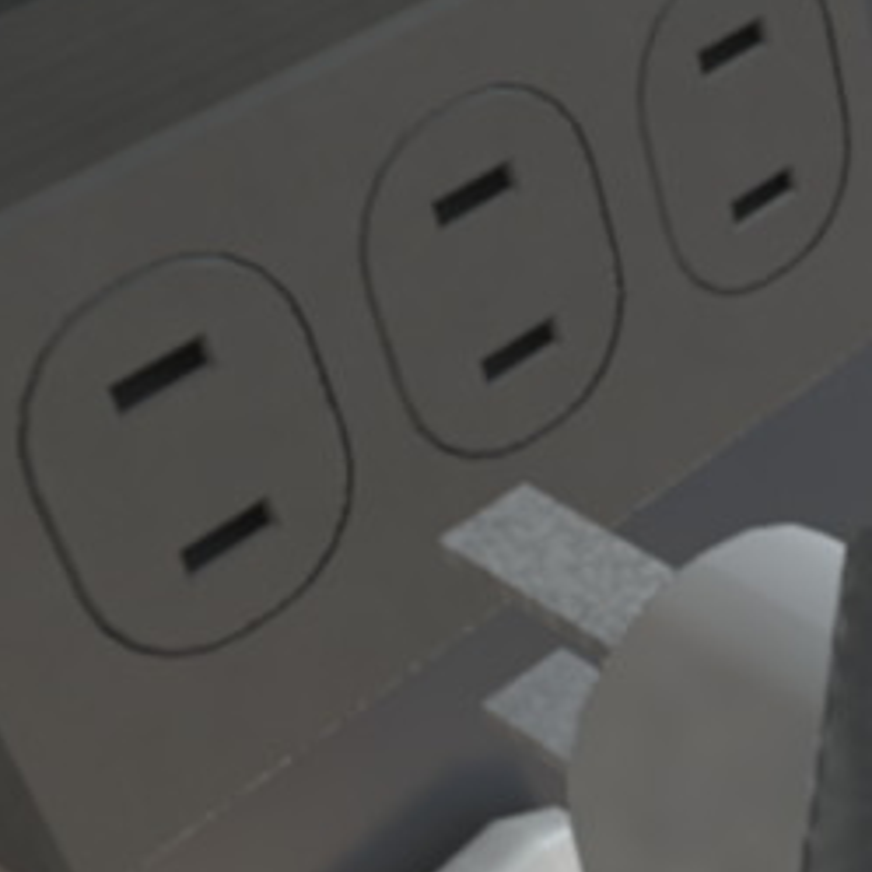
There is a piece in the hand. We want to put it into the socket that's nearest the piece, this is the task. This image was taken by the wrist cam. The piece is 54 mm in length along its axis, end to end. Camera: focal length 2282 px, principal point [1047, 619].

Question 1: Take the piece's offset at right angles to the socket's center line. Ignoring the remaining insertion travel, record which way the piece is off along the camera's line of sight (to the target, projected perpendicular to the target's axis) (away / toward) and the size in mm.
Away, 1.0 mm
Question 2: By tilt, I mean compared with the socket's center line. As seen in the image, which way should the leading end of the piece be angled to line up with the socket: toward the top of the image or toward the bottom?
bottom
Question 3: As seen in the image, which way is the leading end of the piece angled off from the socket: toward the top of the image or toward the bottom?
top
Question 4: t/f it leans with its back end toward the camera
false
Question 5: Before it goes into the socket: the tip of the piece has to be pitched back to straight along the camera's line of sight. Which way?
Away from the lens
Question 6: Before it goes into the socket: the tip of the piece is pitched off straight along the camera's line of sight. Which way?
Toward the lens
